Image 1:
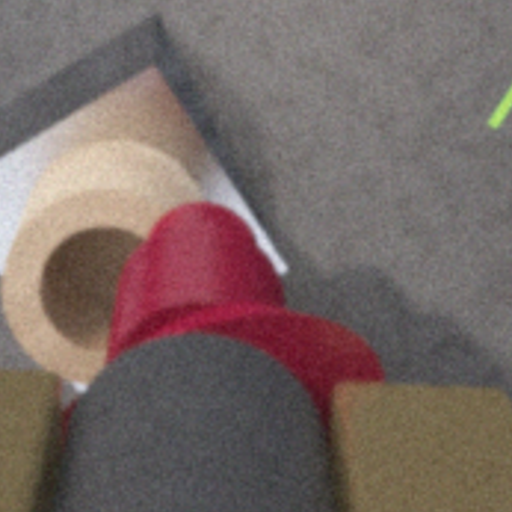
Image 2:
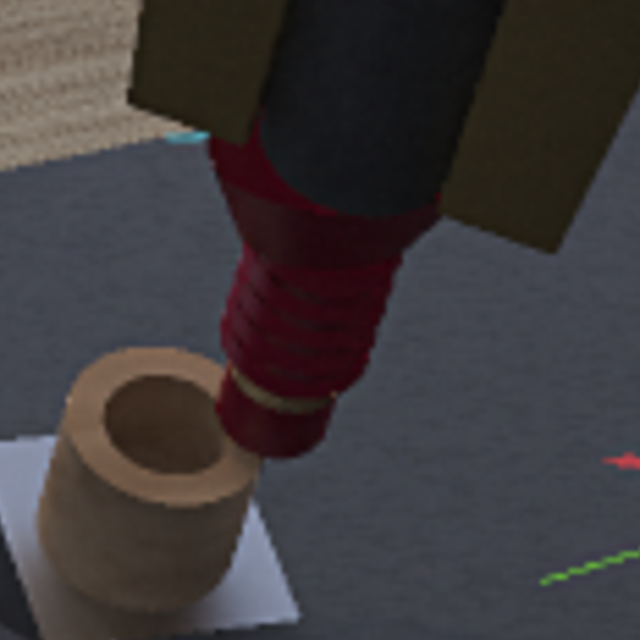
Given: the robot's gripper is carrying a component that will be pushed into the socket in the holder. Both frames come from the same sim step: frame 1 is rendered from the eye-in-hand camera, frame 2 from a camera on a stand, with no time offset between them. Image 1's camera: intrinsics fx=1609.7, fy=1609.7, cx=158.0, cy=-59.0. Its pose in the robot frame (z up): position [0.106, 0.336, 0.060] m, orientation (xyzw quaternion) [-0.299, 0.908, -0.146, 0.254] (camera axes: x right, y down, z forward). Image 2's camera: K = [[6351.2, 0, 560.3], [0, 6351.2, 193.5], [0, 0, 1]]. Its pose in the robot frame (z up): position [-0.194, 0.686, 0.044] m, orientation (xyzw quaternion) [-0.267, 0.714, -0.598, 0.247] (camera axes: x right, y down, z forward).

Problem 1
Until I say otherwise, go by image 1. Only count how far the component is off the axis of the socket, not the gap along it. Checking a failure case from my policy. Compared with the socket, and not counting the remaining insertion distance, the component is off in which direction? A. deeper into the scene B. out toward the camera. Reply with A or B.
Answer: B
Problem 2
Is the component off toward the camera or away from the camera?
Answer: toward the camera
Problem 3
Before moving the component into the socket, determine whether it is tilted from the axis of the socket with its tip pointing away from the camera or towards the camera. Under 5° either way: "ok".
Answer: ok
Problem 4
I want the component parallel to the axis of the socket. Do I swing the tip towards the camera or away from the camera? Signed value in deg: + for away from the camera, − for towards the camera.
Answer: 0
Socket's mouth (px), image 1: (105,289)
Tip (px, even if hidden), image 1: (201,256)
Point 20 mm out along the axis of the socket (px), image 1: (84,402)
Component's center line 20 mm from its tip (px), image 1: (198,365)
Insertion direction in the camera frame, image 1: [0.04, -0.16, 0.99]
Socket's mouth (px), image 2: (167,424)
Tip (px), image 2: (270,417)
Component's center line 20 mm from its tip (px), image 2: (322,252)
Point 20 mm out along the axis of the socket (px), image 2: (216,258)
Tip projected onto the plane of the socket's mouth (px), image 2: (268,426)
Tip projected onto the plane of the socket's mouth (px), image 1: (202,251)
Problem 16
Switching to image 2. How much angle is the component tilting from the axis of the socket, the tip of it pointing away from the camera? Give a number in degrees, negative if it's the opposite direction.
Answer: 0
